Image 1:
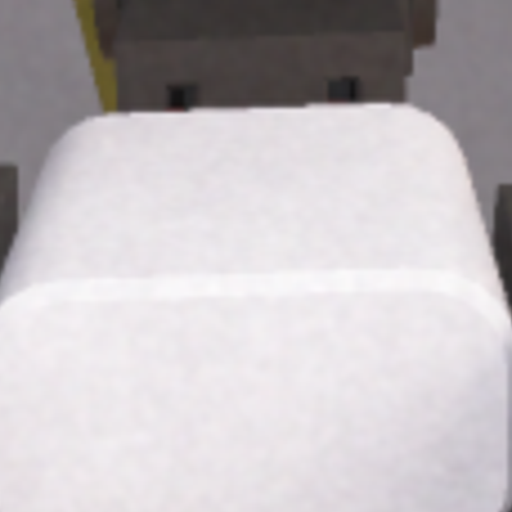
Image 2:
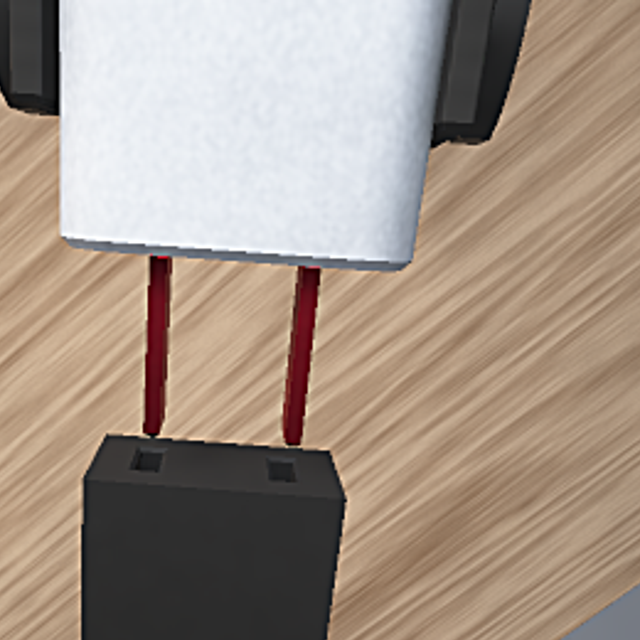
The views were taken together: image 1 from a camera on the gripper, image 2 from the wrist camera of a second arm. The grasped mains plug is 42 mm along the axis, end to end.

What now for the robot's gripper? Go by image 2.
It's lined up and straight, so slide it straight in.
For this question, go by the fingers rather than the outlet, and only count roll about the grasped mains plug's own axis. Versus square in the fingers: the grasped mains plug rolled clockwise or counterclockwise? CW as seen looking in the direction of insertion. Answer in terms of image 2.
Counterclockwise
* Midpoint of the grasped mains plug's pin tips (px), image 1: [258, 141]
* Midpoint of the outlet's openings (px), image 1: [262, 127]
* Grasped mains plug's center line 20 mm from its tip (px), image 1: [253, 252]
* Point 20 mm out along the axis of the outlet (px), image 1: [258, 230]
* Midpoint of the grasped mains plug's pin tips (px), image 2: [222, 433]
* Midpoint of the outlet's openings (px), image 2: [216, 463]
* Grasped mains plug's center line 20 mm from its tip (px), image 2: [239, 198]
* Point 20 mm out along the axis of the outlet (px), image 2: [233, 235]
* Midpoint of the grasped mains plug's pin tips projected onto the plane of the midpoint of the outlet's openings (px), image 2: [220, 463]
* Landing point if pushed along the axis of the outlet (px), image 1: [258, 128]
